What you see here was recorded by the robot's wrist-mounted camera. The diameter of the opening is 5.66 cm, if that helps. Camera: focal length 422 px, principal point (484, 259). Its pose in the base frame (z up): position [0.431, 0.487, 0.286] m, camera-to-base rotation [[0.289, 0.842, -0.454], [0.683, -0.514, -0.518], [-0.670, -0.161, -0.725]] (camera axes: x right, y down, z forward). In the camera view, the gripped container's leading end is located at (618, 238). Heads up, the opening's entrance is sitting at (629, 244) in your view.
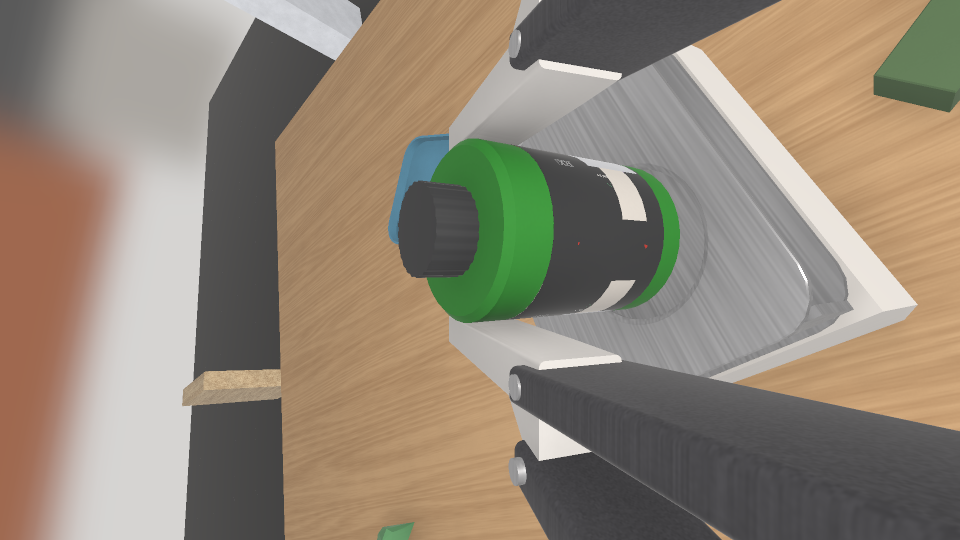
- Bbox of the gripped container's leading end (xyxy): [572, 173, 677, 303]
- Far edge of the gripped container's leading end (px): (572, 237)
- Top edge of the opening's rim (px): (633, 169)
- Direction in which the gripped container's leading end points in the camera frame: [0.84, 0.01, 0.54]
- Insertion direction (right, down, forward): [0.84, 0.00, 0.54]
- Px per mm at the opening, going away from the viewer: 2.2
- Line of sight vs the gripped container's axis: 40.1 degrees
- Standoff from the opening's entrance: 8.7 mm
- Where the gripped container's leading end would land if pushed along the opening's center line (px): (633, 239)
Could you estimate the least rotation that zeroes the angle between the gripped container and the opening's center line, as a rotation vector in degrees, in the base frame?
[0, 0, 0]
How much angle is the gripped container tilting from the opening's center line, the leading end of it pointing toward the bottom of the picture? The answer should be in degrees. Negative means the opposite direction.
0.3
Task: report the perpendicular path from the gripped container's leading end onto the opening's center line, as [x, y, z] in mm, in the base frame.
[0.6, -2.5, -0.8]
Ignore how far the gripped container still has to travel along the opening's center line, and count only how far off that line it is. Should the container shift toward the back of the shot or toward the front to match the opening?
Toward the back
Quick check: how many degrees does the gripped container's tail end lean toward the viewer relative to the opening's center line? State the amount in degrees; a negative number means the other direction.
-0.1
